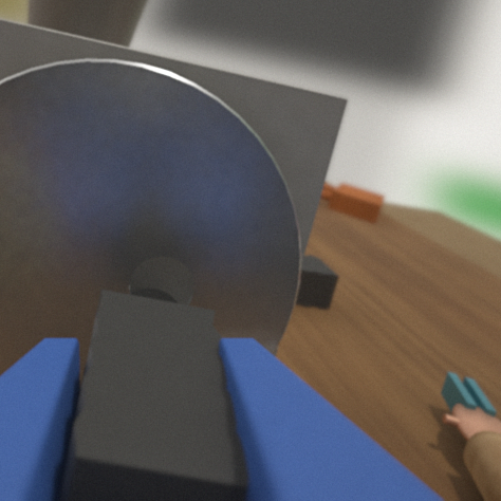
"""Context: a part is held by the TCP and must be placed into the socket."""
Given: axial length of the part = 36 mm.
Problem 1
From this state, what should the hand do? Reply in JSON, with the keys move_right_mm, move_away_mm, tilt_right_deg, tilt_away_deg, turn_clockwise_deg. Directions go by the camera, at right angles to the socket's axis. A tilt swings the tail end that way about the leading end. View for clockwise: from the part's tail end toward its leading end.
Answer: {"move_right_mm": 2.2, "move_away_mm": -1.5, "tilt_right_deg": 0, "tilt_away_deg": 0, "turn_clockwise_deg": 2}
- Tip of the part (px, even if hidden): (148, 318)
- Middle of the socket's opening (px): (161, 287)
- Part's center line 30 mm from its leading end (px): (148, 481)
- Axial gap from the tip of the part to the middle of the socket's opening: 7 mm
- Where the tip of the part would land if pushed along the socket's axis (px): (148, 296)
